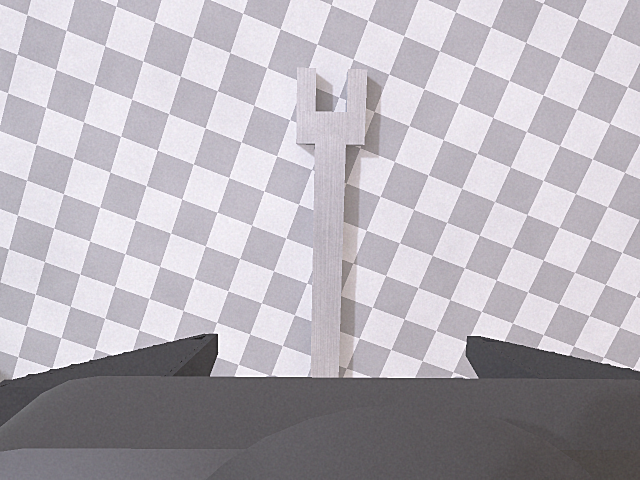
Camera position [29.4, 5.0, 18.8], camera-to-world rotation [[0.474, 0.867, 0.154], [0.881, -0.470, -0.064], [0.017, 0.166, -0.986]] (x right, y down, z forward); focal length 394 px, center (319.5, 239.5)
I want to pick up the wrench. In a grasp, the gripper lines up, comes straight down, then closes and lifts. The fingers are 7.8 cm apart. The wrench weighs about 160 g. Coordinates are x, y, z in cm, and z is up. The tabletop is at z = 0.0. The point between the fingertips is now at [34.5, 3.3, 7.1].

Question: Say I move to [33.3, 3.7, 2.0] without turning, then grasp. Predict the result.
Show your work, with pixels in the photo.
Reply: Open fingertips: [238, 266] and [417, 268]
Their height above the table: 2.0 cm
Way in: clear.
Between the pads: nothing. They close 1.2 cm short of it.
Answer: The fingers miss it, and close on air.

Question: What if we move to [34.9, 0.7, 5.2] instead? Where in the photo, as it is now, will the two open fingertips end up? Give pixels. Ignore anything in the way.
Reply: [173, 364] and [386, 366]
